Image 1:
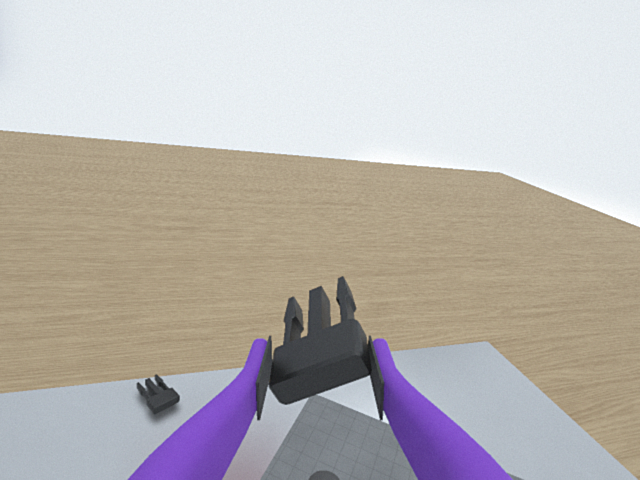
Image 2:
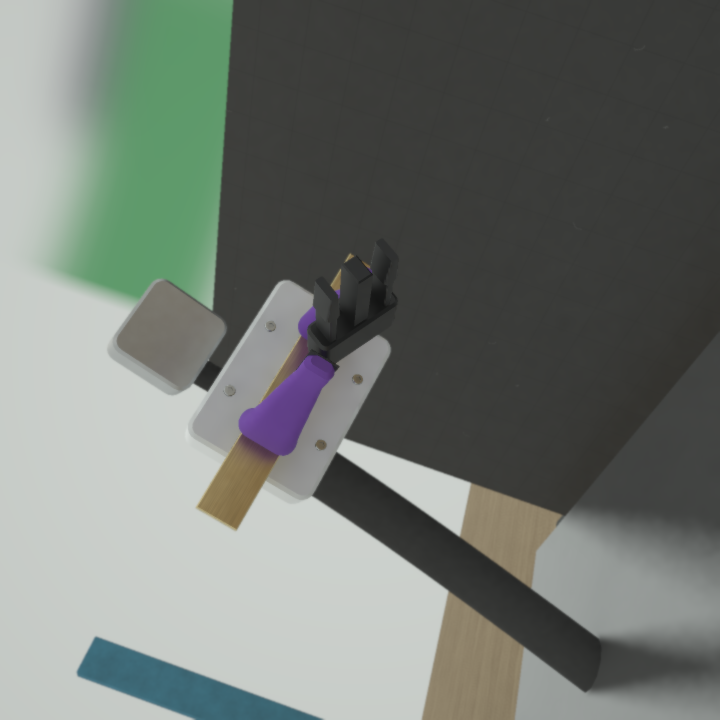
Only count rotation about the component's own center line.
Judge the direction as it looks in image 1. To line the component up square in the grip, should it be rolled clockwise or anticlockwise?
Clockwise

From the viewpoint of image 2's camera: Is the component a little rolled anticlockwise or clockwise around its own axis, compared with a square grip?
Clockwise

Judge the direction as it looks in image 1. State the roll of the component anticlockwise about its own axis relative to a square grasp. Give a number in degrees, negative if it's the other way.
+26

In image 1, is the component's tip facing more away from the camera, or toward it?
Away

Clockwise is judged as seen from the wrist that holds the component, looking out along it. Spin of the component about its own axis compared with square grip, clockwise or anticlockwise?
Anticlockwise
